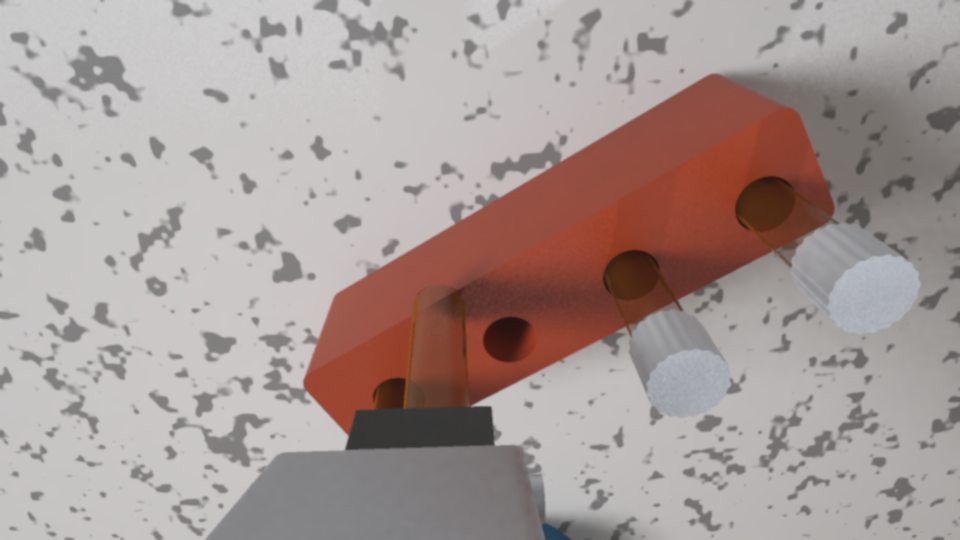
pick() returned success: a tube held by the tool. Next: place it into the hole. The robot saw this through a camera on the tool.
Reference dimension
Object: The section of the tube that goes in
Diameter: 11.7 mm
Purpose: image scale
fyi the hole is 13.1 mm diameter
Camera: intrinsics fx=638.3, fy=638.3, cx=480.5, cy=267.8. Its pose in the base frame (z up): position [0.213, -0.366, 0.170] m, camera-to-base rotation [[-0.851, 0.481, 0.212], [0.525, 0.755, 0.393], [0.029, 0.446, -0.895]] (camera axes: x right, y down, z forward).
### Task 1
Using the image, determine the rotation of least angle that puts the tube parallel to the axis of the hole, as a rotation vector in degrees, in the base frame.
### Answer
[2, 0, 0]
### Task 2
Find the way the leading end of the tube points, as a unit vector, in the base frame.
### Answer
[-0.01, -0.04, -1.00]
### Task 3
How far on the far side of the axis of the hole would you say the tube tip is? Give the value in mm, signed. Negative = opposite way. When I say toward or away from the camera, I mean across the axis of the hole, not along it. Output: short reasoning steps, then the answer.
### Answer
Leading end at (439, 304), hole at (510, 340)
Gap along the axis ≈ 3.0 mm
Pushed straight in, it lands at (439, 298)
Its miss has a component of 44.8 px nearer to the camera
Scale that way ≈ 3.64 px/mm
Offset = 44.8 / 3.64 = 12.3 mm
Answer: -12.3
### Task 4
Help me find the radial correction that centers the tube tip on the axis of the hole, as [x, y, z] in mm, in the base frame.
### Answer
[-7.9, 18.7, 0.0]
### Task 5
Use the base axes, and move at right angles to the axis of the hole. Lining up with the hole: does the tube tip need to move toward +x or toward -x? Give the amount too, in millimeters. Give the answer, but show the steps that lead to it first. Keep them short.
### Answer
Move to the right ≈ 16.2 mm, along [-0.87, 0.50, 0.00]
Move further from the camera ≈ 12.3 mm, along [0.50, 0.87, 0.00]
x: 16.2 × -0.87 + 12.3 × 0.5 = -7.9 mm
Answer: 7.9 mm -x
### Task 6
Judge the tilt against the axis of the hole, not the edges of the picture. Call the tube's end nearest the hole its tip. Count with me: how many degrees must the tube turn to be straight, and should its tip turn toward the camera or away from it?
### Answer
2 degrees, away from the camera.
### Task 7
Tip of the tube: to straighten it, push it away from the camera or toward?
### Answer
Away
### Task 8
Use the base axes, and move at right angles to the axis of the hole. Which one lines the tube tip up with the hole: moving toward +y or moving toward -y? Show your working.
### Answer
Move to the right ≈ 16.2 mm, along [-0.87, 0.50, 0.00]
Move further from the camera ≈ 12.3 mm, along [0.50, 0.87, 0.00]
y: 16.2 × 0.5 + 12.3 × 0.87 = 18.8 mm
Answer: +y
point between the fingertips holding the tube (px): (428, 478)
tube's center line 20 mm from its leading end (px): (437, 357)
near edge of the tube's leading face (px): (437, 284)
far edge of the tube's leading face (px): (440, 323)
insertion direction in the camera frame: [-0.03, -0.45, 0.89]
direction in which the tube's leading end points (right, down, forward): [-0.04, -0.48, 0.88]
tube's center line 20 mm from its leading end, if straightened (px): (436, 354)
